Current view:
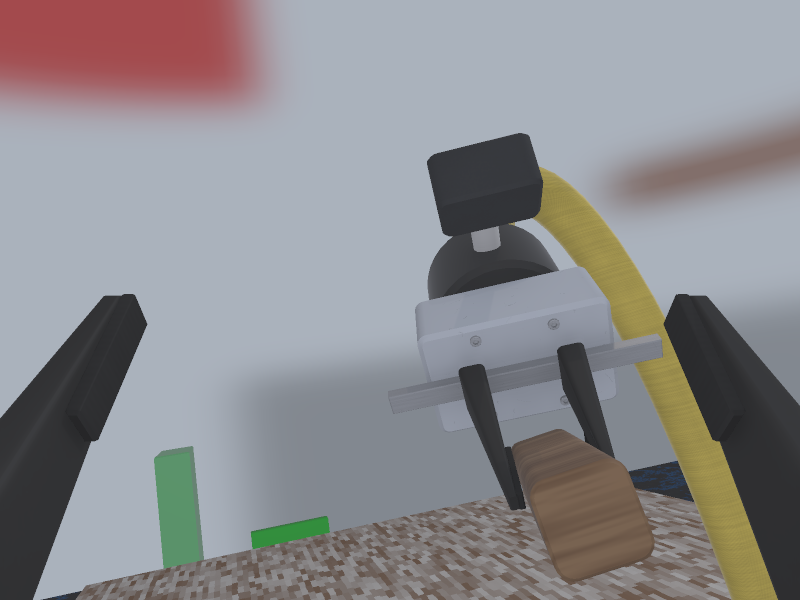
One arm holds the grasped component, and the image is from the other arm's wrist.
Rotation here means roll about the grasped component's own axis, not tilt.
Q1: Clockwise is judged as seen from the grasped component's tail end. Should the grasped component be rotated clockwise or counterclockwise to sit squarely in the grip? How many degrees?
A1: counterclockwise, 7 deg
